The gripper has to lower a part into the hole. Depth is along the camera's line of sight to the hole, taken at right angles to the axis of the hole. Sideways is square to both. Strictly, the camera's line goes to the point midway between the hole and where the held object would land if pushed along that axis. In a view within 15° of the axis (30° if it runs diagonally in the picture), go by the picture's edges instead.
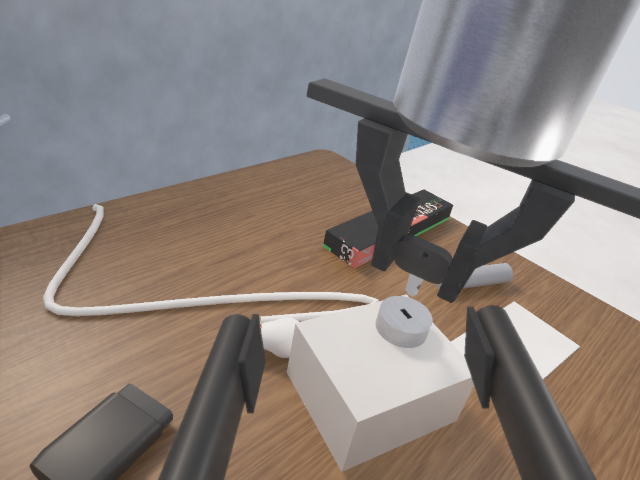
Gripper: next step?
Swing the part's top 24 degrees farther from the camera, pivoting on its leading end. Twist it 34 degrees clockwise, as seen from its top. Move the part 1 mm closer to the camera. Then slide it straight in.
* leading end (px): [411, 293]
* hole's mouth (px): [406, 313]
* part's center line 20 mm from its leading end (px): [418, 271]
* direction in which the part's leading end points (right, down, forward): [0.01, 0.57, 0.82]
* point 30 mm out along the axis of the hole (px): [423, 263]
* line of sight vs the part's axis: 29 degrees
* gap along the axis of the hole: 11 mm
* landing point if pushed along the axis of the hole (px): [405, 312]
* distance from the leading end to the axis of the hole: 1 mm
